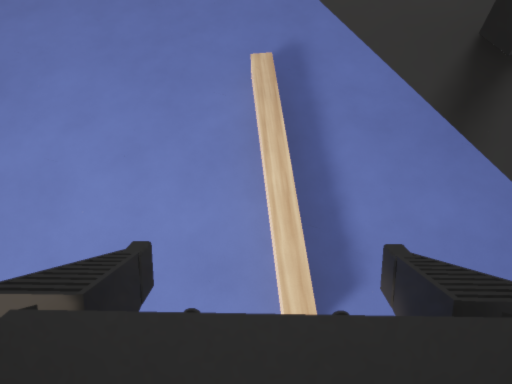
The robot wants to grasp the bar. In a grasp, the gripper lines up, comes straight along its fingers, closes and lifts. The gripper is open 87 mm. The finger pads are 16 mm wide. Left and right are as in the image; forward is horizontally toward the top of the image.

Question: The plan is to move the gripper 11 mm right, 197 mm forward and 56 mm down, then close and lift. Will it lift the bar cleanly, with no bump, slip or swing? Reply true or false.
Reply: false
